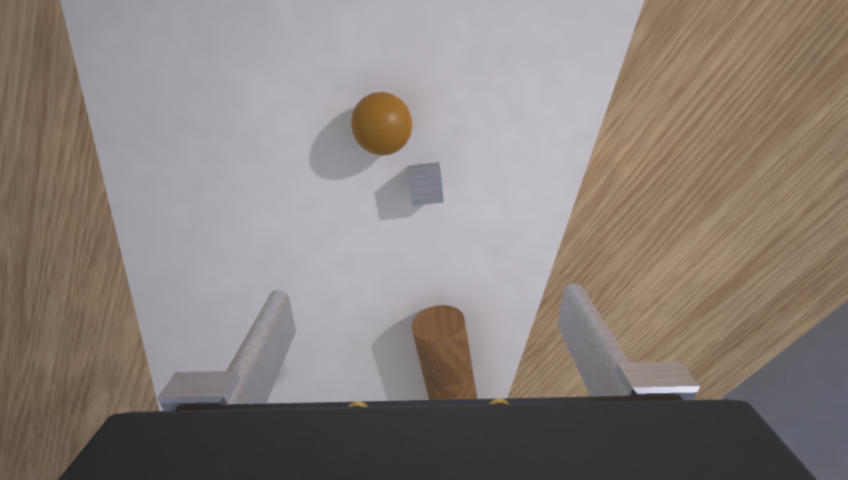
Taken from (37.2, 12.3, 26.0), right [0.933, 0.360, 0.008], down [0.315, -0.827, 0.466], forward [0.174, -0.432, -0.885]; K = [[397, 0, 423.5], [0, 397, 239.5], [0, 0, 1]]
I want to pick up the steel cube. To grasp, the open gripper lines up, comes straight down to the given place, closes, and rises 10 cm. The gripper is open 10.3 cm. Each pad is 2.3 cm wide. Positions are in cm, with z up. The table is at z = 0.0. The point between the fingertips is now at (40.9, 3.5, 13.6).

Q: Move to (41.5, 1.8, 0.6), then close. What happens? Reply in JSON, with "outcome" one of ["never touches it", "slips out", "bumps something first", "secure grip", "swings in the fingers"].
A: {"outcome": "never touches it"}
